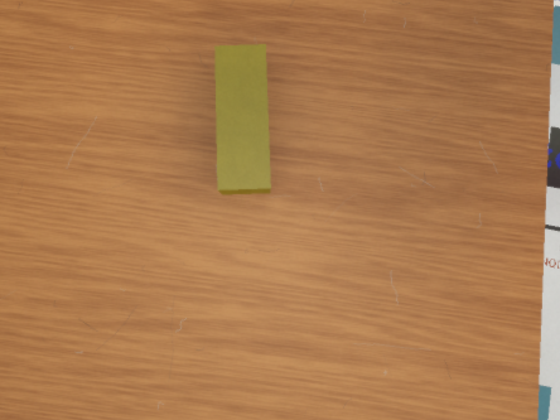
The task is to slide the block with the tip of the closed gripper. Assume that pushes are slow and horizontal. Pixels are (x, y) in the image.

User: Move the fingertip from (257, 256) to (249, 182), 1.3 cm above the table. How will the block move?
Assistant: It slides along with almost no turn.
